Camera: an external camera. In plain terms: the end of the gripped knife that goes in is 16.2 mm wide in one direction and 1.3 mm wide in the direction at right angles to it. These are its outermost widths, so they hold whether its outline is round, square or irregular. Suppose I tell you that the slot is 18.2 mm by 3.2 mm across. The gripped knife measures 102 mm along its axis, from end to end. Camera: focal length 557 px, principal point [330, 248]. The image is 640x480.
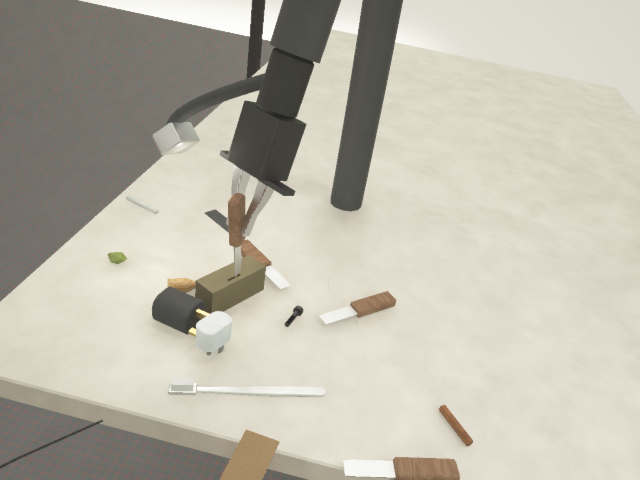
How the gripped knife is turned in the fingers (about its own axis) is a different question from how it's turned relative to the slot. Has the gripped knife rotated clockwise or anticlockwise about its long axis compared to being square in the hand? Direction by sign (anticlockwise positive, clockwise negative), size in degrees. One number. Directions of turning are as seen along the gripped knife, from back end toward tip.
27
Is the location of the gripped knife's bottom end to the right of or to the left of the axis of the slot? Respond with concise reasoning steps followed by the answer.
Tip at [237, 273], slot at [234, 277]
Gap along the axis ≈ 4.7 mm
Pushed straight in, it lands at [237, 276]
Its miss has a component of 3.5 px to the right
Scale that way ≈ 0.9 px/mm
Offset = 3.5 / 0.9 = 3.9 mm
Answer: Right
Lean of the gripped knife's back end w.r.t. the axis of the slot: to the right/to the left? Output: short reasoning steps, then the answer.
Tip at [237, 273]
50 mm back along its center line: [237, 238]
If it were straight, that would be at [240, 236]
The difference has a component of 3.3 px to the left
At about 0.94 px/mm, that's 3.3 / 0.94 = 3.5 mm
Its back end leans asin(3.5 / 50) = 4° that way, so its tip points to the right
Answer: Left
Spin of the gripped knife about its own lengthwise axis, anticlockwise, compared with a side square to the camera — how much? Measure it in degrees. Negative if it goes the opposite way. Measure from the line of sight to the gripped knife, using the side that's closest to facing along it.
-25
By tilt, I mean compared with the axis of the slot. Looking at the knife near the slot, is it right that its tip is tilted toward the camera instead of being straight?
No
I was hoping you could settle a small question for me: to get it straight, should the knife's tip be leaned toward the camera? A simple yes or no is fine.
Yes
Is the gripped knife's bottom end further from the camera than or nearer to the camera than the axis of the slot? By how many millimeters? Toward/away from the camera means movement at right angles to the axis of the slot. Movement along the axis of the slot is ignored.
Further, 1.9 mm
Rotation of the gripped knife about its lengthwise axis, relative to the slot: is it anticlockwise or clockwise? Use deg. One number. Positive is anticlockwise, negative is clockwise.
24
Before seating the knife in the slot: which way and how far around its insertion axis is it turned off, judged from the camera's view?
counterclockwise 24°
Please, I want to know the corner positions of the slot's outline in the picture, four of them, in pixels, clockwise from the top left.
[227, 279], [239, 273], [241, 275], [228, 281]
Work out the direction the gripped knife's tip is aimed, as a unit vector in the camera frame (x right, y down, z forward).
[-0.09, 0.78, 0.62]
